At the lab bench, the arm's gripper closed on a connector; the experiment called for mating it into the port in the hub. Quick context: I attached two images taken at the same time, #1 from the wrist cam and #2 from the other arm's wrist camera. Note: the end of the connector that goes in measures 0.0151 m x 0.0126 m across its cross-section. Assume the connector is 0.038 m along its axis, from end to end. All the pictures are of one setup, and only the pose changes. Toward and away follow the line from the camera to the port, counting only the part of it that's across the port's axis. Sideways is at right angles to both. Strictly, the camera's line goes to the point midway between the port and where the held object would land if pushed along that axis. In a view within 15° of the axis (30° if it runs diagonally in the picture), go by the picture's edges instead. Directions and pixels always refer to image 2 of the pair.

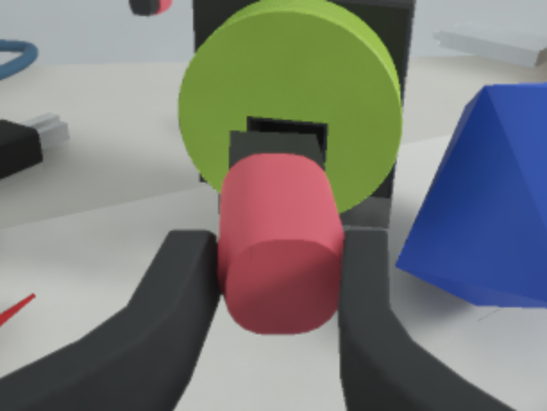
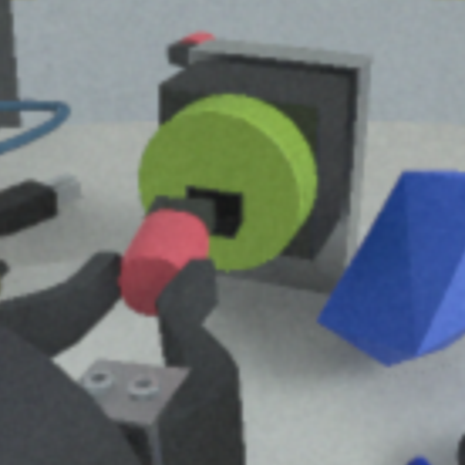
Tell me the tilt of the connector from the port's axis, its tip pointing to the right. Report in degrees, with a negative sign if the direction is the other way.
-8
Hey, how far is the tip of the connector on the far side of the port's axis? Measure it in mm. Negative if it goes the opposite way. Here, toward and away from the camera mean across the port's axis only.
-4.9
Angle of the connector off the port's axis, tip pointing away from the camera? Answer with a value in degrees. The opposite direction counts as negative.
7
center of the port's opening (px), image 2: (214, 213)
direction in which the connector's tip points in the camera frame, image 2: [0.19, -0.62, 0.76]
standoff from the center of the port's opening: 21.1 mm

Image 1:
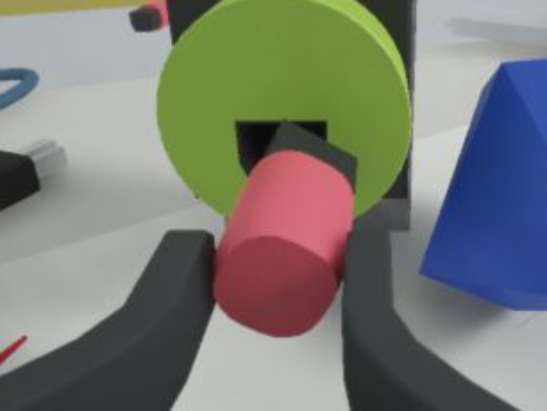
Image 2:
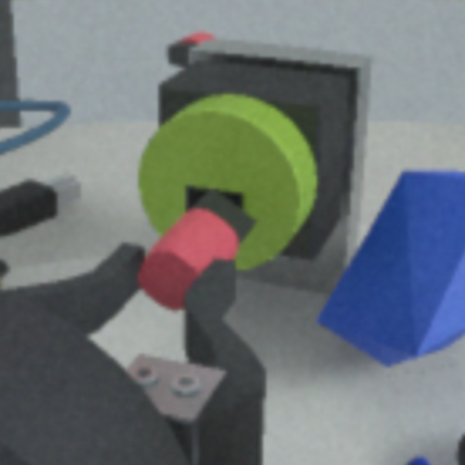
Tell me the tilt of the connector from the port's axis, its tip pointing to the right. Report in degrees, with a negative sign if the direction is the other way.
0
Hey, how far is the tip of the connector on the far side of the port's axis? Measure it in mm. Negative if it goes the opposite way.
-3.6
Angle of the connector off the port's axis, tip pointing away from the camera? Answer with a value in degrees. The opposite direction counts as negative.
0
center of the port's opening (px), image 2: (214, 213)
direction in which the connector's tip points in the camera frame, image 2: [0.37, -0.59, 0.72]
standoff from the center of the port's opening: 5.7 mm

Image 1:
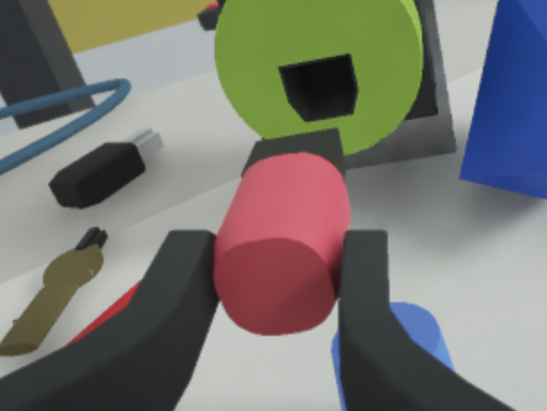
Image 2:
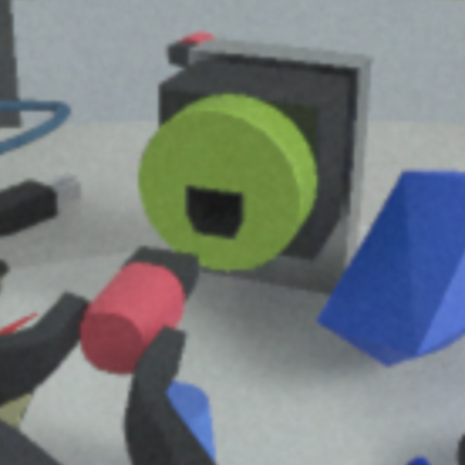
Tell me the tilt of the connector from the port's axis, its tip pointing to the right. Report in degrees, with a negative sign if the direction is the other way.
-2
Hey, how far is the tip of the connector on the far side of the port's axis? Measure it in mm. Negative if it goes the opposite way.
0.1
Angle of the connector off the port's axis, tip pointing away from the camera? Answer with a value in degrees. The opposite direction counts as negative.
4
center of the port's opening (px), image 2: (214, 213)
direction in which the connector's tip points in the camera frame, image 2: [0.31, -0.57, 0.76]
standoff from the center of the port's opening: 36.3 mm

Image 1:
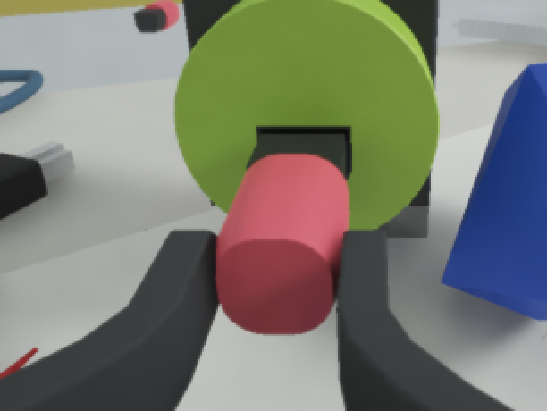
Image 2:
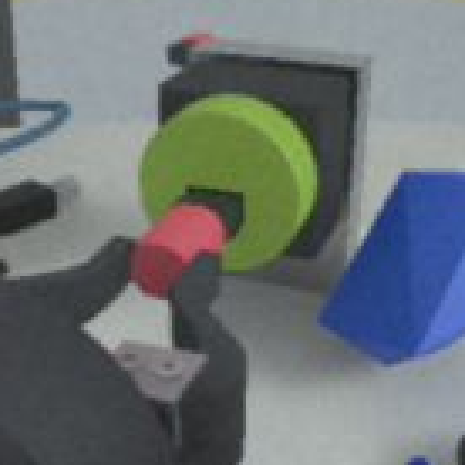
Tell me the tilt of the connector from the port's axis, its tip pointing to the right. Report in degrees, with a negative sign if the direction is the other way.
0
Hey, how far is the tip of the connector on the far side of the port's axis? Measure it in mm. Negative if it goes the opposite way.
0.0
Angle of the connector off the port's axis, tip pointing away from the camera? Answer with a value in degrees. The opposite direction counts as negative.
0
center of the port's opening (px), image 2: (214, 213)
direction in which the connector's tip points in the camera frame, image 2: [0.37, -0.59, 0.72]
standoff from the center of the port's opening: 1.0 mm

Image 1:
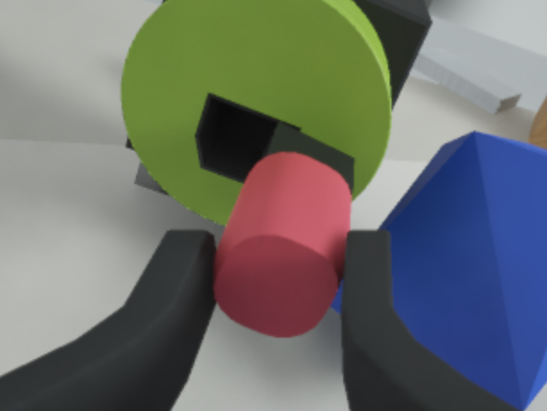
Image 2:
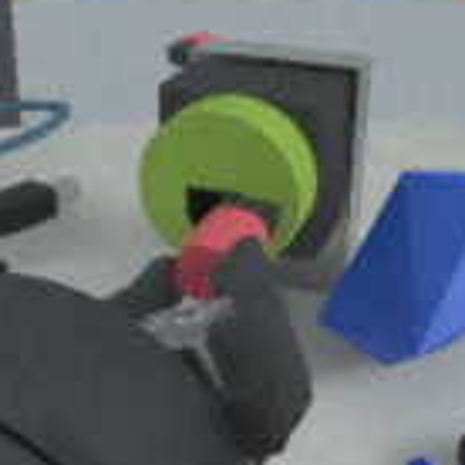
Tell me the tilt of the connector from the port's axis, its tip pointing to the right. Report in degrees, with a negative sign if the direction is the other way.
0
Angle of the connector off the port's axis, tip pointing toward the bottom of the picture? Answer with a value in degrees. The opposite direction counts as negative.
1
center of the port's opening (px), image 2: (214, 213)
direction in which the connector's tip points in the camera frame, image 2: [0.36, -0.57, 0.73]
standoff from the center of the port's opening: 0.3 mm
